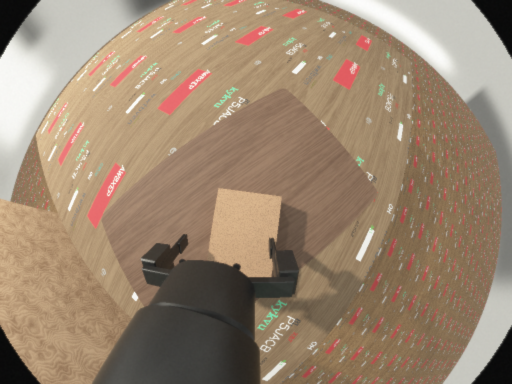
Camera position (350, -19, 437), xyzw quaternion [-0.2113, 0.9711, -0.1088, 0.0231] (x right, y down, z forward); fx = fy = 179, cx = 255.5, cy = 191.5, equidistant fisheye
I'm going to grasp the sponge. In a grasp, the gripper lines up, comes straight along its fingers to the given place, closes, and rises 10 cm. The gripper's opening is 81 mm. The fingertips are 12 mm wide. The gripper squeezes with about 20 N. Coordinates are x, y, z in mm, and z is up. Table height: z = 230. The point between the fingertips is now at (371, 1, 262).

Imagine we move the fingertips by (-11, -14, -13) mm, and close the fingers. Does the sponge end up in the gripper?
Yes

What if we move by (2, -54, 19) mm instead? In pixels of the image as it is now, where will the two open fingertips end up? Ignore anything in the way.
(204, 186) and (292, 187)

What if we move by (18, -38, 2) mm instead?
(188, 198) and (268, 200)
